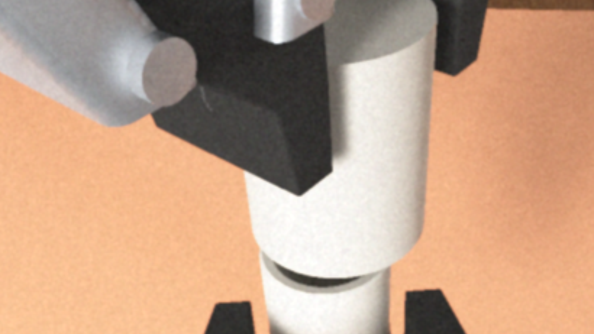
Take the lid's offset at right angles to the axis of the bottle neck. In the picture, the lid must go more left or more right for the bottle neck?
More left
